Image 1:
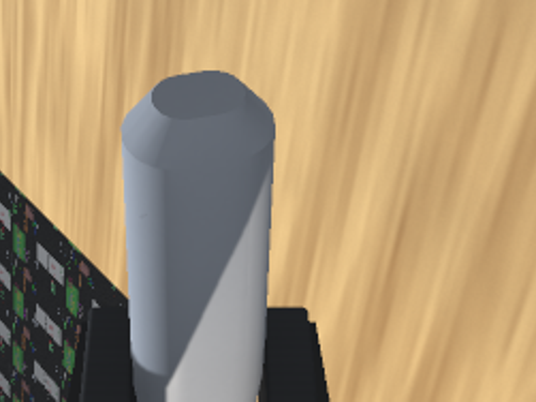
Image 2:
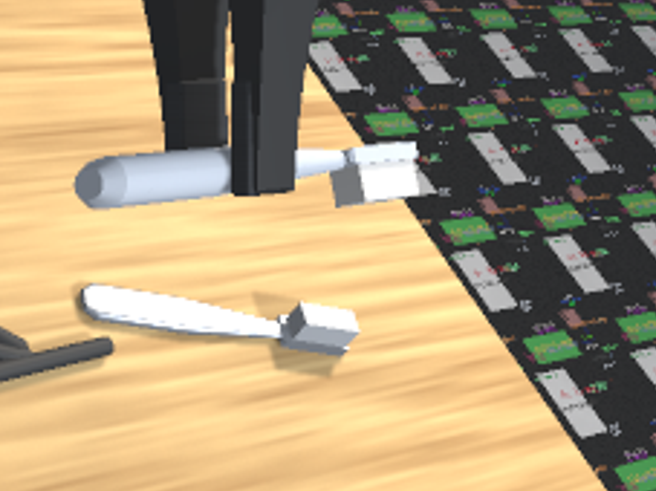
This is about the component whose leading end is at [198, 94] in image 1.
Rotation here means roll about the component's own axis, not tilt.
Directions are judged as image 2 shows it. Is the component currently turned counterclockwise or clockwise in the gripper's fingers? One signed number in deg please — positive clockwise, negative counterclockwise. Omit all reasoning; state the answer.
-14

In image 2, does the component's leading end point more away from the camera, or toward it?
toward

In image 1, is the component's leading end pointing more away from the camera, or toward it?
toward

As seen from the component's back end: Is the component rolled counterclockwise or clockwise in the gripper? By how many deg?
14 degrees clockwise
